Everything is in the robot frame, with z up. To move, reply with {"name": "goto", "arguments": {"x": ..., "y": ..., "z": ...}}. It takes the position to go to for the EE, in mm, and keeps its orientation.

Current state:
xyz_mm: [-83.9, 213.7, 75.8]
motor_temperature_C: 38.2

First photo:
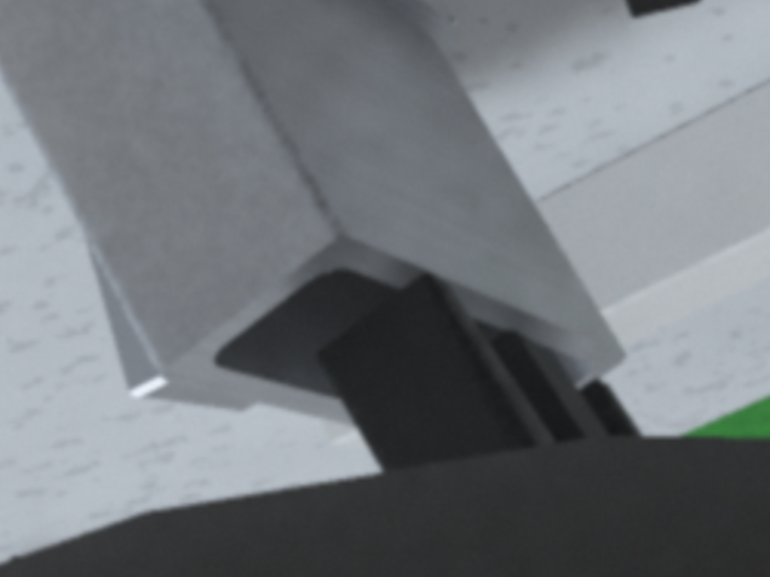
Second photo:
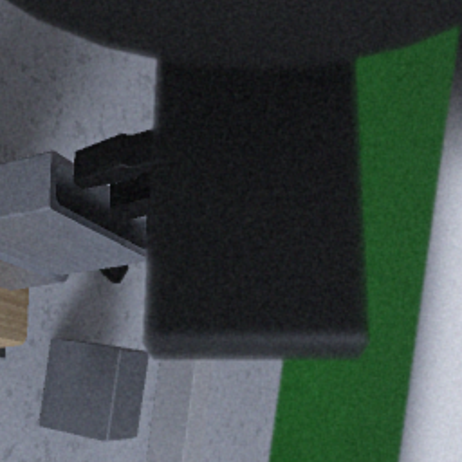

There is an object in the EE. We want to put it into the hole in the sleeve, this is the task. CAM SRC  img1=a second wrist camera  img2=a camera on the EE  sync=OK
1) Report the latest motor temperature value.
38.2 C
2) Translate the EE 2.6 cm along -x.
{"name": "goto", "arguments": {"x": -109.9, "y": 213.7, "z": 75.8}}
